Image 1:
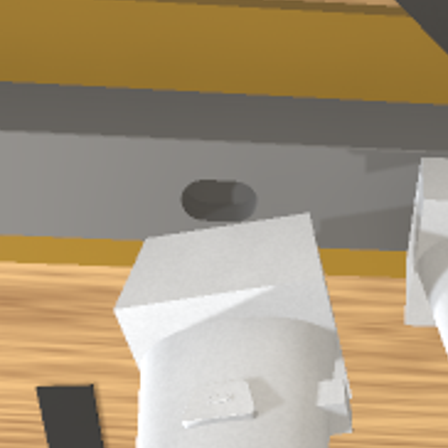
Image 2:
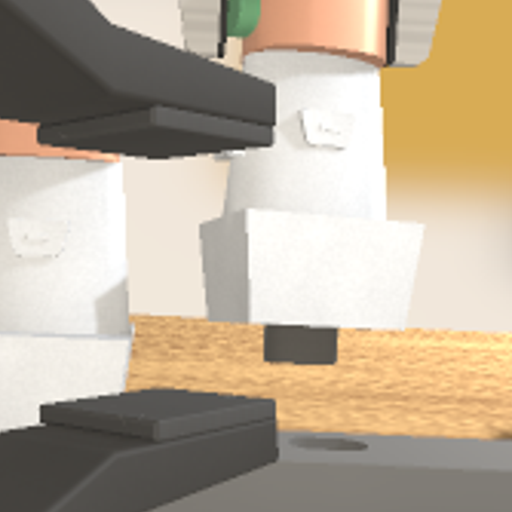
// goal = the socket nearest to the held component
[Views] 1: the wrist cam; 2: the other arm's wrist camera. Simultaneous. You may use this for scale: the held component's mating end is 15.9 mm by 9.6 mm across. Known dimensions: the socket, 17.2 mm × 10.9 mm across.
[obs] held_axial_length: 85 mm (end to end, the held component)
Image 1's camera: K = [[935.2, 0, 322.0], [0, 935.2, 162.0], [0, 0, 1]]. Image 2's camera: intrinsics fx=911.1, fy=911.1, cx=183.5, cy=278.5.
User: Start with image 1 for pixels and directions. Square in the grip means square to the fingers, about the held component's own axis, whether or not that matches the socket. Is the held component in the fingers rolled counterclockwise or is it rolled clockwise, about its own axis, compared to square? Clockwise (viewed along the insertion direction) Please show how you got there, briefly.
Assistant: Across its tip, its midline runs from [210, 257] to [279, 246]
Square in the fingers, that would run from [209, 250] to [279, 253]
So it's rolled about 15° counterclockwise
So: Counterclockwise
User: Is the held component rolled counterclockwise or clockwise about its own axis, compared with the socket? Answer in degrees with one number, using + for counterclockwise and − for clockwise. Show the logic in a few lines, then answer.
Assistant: Across its tip, its midline runs from [210, 257] to [279, 246]
Matched to the socket, that would run from [209, 250] to [279, 253]
So it's rolled about 15° counterclockwise
So: 15
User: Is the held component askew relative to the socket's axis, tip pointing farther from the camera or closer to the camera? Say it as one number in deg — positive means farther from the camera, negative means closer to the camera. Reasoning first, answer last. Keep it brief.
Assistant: Tip at [244, 251]
30 mm back along its center line: [238, 358]
If it were straight, that would be at [238, 345]
The difference has a component of 13.0 px farther from the camera
At about 4.18 px/mm, that's 13.0 / 4.18 = 3.1 mm
Its rear end leans asin(3.1 / 30) = 6° that way, so its tip points closer to the camera
So: -6
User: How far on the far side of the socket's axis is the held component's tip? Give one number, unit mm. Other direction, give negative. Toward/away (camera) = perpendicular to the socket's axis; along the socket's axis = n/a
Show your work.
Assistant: Image 1: tip at [244, 251], socket at [219, 201]
Image 2: tip at [299, 363], socket at [327, 443]
Let g be the gap along the axis, d the offset away from image 1's camera, and s the offset to the right in image 1
s ≈ 6.4 mm
In image 1 it looks 10.1 mm out along the axis: 0.53 g + 0.85 d - 0.02 s = 10.1
In image 2 it looks 16.1 mm out along the axis: 0.98 g + 0.22 d - 0.03 s = 16.1
Solving: g = 16.2 mm, d = 1.9 mm
So: 1.9
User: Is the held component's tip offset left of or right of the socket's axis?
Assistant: Right
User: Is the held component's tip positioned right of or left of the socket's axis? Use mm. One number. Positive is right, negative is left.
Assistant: 6.4
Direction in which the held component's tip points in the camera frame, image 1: [-0.03, -0.58, 0.82]
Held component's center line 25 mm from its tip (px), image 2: [304, 245]
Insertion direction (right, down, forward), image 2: [-0.05, 1.00, 0.05]
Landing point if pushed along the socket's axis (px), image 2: [295, 440]
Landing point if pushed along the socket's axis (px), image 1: [247, 210]
